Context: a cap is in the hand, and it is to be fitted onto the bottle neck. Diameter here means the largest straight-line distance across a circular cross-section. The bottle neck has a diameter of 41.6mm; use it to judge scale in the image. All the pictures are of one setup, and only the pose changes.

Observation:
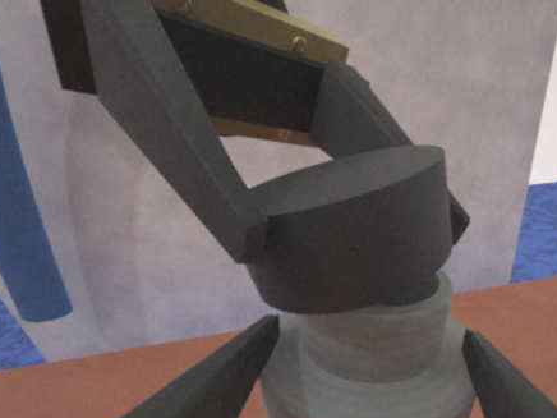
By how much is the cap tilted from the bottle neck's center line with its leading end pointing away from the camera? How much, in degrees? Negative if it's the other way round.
3
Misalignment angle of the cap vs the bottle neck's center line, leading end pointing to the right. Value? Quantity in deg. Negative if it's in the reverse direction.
16

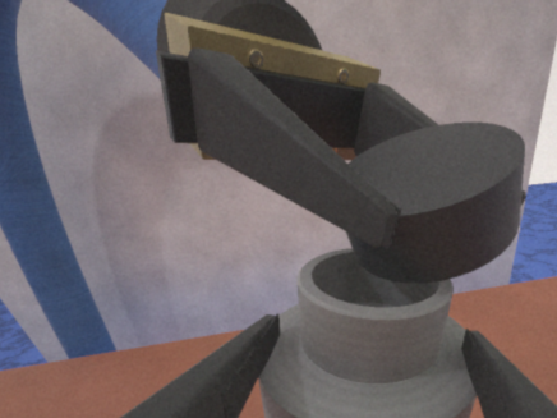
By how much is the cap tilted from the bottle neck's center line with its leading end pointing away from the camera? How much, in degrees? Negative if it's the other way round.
18
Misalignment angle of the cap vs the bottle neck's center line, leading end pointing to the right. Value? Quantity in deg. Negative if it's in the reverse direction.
17

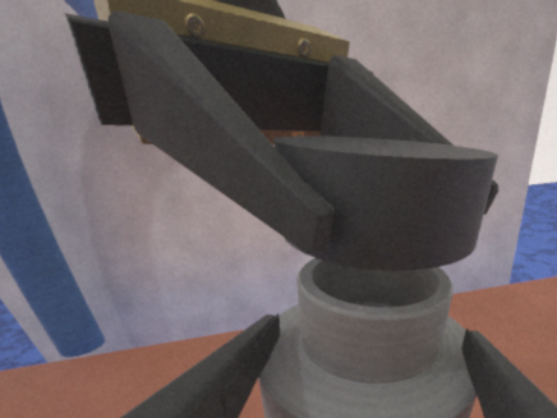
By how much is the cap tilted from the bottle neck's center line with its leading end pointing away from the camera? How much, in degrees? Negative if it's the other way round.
0
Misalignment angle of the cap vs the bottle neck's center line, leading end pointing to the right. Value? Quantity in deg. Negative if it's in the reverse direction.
0
